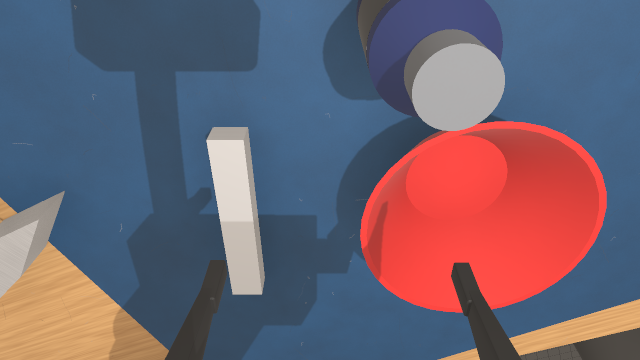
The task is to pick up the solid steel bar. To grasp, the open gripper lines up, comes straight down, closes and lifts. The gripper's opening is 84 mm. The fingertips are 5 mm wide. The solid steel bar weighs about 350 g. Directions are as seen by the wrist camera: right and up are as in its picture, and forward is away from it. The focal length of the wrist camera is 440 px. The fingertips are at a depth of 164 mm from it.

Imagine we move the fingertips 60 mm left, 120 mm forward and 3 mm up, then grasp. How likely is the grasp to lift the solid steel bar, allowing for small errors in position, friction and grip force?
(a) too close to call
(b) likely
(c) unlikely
a

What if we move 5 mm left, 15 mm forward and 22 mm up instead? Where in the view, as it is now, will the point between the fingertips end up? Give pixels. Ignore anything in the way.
[325, 206]

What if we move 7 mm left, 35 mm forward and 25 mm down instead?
[319, 308]

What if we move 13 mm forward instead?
[337, 261]

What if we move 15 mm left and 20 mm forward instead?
[300, 258]

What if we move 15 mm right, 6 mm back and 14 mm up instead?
[380, 232]

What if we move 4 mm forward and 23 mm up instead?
[338, 206]

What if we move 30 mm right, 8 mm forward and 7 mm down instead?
[415, 282]

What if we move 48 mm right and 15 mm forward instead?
[456, 260]
